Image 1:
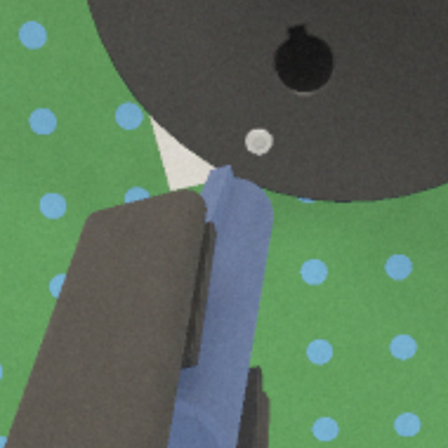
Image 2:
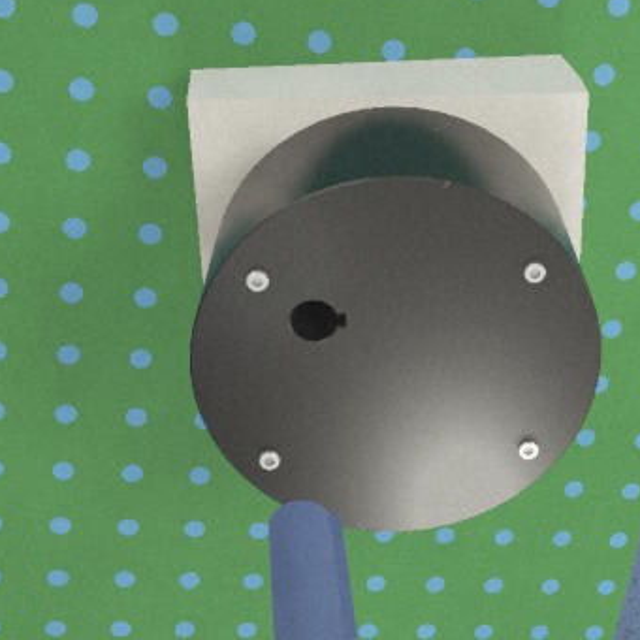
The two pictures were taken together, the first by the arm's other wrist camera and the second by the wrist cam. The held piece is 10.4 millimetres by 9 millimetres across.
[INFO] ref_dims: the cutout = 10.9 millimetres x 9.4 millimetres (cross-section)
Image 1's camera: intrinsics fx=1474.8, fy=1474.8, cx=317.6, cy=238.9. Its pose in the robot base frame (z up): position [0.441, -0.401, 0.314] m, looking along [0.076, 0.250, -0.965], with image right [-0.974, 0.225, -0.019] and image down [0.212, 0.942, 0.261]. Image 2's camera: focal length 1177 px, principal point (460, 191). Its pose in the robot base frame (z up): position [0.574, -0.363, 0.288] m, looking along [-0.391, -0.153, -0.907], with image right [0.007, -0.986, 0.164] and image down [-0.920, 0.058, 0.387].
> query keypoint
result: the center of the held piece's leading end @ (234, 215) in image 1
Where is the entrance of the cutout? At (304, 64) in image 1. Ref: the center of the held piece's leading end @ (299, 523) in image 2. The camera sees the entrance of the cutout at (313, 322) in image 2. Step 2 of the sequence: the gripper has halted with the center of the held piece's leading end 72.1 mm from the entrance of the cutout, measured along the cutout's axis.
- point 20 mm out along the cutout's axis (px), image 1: (303, 95)
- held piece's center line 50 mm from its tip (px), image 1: (196, 350)
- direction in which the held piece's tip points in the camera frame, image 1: [0.01, -0.24, 0.97]
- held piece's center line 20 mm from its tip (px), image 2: (308, 624)
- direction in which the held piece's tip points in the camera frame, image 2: [-0.18, -0.40, 0.90]
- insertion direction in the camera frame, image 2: [-0.08, -0.39, 0.92]
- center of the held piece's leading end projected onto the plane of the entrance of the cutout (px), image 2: (316, 289)
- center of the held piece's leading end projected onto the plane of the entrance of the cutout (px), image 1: (258, 69)

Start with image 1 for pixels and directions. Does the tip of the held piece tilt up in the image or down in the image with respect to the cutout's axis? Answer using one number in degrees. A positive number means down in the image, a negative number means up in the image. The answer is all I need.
6

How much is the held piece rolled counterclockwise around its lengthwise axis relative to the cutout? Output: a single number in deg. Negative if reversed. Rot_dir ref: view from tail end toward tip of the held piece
2

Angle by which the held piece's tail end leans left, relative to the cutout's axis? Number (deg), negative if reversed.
1

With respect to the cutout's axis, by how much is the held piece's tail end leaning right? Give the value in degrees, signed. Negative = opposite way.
-1

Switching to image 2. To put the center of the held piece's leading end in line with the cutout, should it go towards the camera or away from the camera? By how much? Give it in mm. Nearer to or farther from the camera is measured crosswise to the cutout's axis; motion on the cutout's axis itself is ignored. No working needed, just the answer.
away, 7.5 mm

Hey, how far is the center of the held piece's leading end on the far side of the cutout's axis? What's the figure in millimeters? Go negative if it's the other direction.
-7.5

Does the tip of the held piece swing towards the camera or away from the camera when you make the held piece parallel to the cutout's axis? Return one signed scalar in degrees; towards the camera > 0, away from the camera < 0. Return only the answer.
0
